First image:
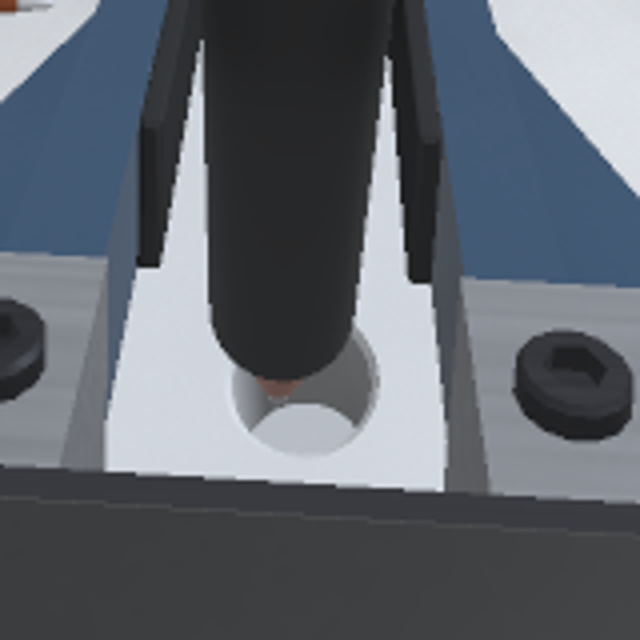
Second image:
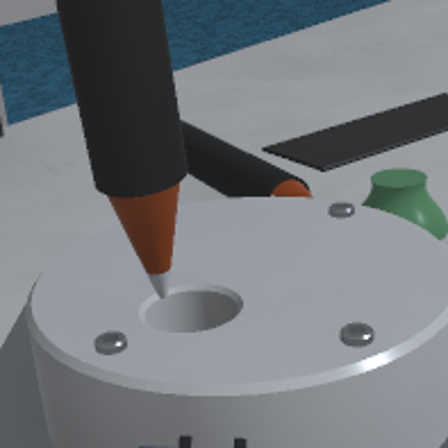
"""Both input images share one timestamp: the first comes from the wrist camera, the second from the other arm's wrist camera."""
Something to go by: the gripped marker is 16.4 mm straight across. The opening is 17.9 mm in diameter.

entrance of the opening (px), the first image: (301, 378)
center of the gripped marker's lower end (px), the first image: (277, 398)
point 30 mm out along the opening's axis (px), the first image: (295, 242)
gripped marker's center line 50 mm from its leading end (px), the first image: (287, 190)
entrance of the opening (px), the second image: (190, 307)
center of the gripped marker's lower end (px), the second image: (163, 296)
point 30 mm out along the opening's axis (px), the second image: (174, 156)
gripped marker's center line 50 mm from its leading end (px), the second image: (115, 35)
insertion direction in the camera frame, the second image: [0.09, 0.90, 0.43]
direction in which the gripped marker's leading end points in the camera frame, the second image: [0.13, 0.85, 0.51]
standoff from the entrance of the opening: 2.9 mm
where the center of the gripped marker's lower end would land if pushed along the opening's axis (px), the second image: (164, 309)
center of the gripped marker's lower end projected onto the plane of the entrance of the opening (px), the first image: (278, 410)

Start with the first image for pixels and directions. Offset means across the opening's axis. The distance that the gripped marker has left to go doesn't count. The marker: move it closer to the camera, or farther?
Farther

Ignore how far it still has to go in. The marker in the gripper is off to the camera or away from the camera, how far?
To the camera, 3.8 mm.

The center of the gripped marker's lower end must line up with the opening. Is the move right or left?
right

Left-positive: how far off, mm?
3.1 mm

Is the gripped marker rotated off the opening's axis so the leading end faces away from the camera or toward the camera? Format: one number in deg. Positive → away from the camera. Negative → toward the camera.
6

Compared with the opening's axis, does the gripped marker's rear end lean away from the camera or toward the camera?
toward

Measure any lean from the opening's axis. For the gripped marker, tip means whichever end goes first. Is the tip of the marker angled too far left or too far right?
Too far left

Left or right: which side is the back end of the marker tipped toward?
Right
